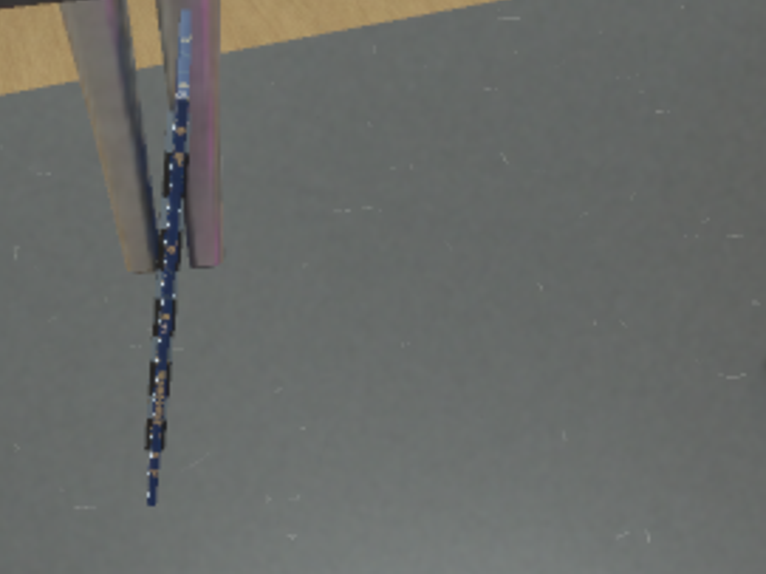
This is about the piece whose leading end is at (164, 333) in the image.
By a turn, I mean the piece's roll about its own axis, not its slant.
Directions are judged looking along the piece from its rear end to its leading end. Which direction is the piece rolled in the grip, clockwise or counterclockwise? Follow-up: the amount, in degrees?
11.3 degrees counterclockwise
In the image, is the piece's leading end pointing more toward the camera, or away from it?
Toward
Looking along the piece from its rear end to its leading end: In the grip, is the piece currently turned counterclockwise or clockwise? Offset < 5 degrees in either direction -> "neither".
Counterclockwise
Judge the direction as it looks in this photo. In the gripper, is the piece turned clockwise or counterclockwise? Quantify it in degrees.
11.3 degrees clockwise
